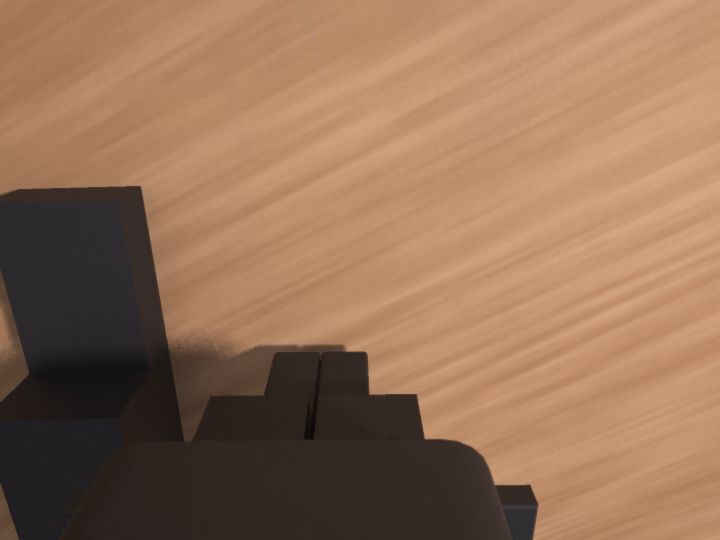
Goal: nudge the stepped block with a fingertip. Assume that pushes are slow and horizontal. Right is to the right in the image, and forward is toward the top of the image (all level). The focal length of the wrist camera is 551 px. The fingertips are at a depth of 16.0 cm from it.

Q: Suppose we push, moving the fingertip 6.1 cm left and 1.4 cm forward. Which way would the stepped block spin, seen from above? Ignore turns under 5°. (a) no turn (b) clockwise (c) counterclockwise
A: c

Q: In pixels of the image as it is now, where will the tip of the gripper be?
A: [103, 321]

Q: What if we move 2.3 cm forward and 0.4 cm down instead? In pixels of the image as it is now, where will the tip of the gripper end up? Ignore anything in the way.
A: [319, 284]
